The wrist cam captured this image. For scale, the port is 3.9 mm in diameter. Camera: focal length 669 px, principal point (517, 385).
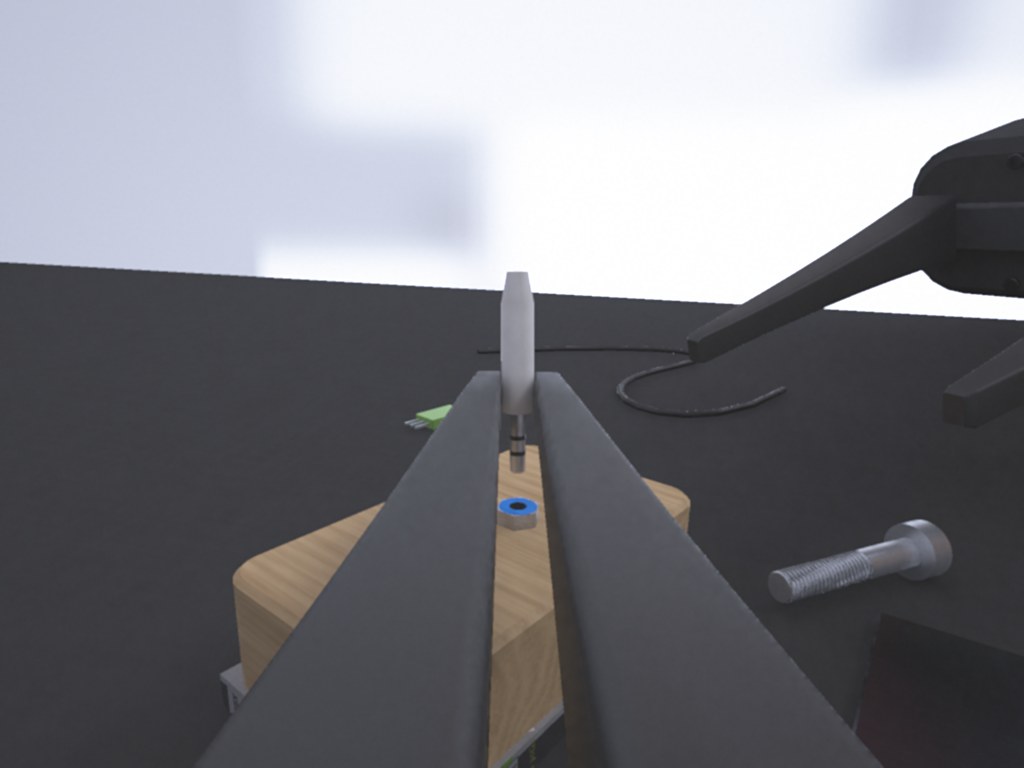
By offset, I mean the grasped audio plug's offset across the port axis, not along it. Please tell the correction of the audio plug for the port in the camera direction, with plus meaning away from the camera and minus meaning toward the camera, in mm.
-5 mm
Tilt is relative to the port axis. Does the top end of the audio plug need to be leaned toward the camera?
Yes
